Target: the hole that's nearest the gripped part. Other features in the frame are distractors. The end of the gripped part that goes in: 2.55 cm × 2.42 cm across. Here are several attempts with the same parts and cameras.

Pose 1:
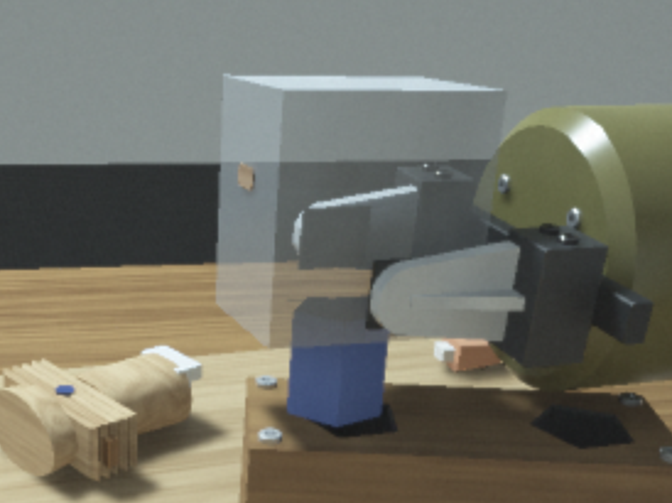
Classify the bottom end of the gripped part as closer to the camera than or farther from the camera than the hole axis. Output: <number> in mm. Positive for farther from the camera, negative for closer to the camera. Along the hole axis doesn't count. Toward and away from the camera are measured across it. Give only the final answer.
-2

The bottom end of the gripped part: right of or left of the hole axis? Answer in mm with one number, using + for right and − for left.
-5

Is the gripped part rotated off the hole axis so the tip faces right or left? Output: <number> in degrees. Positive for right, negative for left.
1.4

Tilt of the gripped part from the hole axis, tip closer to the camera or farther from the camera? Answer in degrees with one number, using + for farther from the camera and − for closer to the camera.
-5.2

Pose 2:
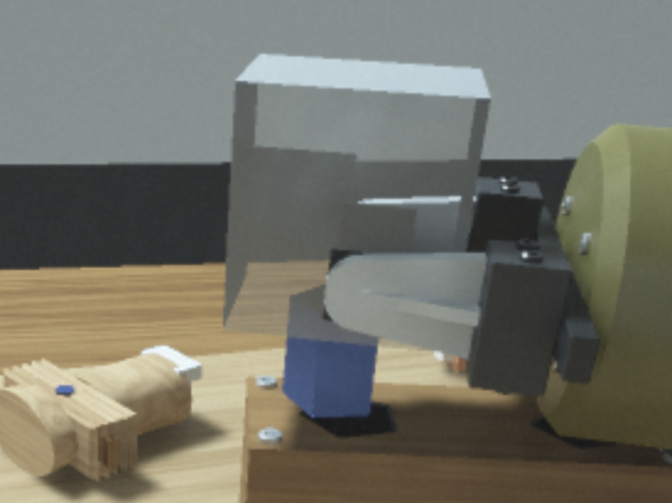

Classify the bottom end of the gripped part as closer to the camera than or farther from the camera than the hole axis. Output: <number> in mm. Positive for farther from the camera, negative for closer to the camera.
-1

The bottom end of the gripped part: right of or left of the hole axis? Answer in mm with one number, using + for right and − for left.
-6

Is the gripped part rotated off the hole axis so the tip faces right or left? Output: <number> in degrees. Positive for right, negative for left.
0.0

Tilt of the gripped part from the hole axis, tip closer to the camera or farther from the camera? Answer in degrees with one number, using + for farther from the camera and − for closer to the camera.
0.0

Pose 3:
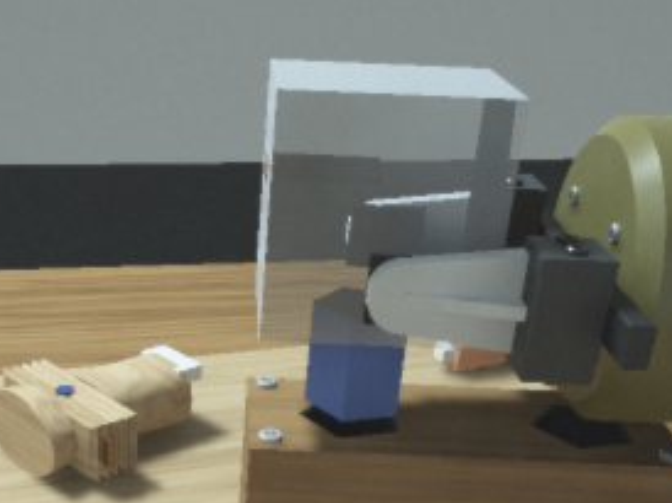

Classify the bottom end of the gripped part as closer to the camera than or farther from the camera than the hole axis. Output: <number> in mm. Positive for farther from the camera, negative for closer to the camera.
0

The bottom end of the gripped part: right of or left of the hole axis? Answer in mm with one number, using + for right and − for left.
0

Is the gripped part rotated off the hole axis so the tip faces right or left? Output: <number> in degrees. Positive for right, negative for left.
0.0

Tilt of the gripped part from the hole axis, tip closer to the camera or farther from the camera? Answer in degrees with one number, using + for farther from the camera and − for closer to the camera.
0.0

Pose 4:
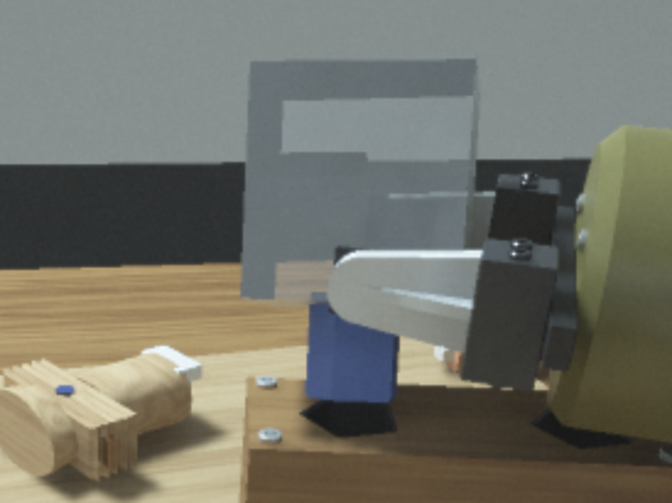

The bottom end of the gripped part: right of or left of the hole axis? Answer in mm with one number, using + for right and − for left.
0

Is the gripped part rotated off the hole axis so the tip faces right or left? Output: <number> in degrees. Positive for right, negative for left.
3.6

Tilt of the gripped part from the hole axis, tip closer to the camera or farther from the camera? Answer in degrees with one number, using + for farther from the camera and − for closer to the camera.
-22.2

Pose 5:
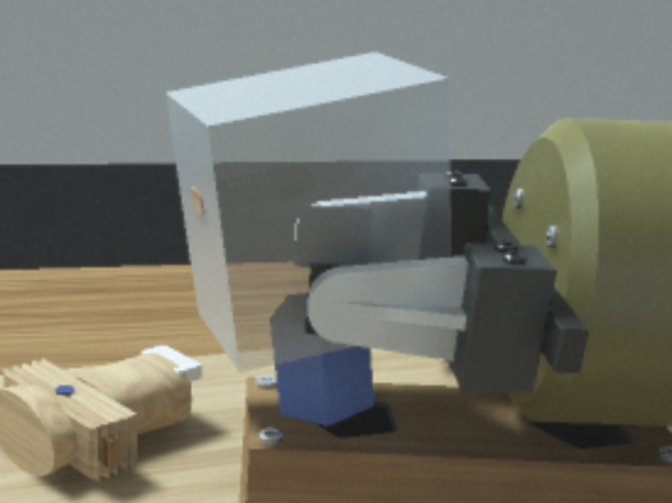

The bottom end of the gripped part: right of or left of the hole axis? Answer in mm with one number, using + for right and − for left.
-7

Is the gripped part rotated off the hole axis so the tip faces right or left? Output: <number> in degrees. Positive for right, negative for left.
9.6

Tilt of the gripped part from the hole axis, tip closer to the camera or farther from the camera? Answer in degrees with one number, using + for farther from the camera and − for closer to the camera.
3.1

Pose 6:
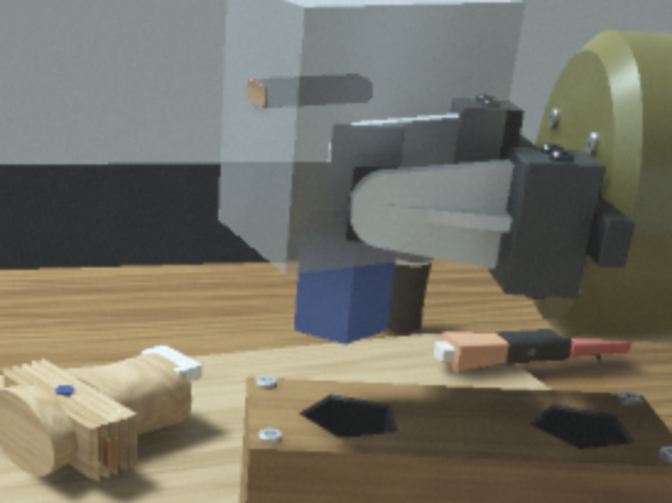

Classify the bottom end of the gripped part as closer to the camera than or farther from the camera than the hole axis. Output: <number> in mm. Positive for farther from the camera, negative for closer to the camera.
10

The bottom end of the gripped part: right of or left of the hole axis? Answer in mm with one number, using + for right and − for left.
-6

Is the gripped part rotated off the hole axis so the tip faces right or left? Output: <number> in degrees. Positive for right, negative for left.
0.2

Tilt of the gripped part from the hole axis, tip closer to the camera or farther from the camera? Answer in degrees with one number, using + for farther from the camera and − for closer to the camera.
2.0

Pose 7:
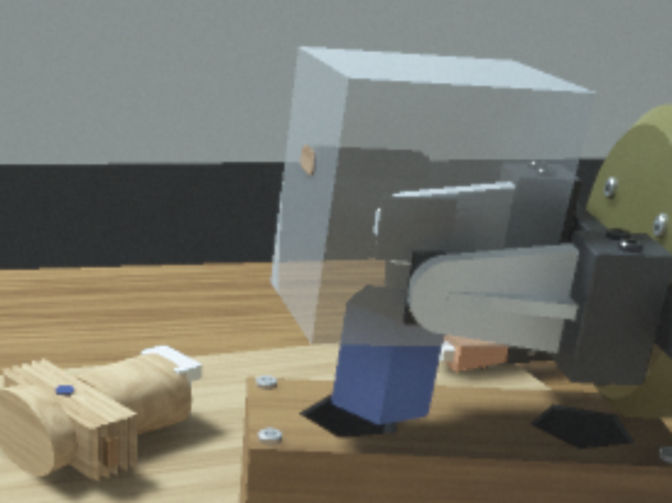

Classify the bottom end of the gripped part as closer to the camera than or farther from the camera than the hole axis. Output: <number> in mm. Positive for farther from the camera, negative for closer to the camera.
-7

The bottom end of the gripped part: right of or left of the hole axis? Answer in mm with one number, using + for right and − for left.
7

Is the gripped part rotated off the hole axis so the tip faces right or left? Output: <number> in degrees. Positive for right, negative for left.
-2.4

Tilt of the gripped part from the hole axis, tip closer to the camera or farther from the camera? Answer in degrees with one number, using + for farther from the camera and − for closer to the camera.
-0.7

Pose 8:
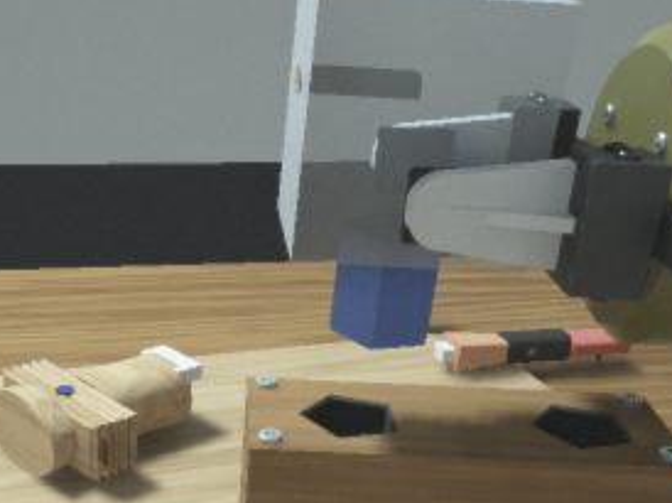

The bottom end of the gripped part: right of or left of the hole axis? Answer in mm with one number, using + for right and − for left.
5

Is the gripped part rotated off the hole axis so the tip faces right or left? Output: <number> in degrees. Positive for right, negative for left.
-1.4

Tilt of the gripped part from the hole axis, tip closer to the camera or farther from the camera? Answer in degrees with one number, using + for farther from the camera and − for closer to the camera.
1.1
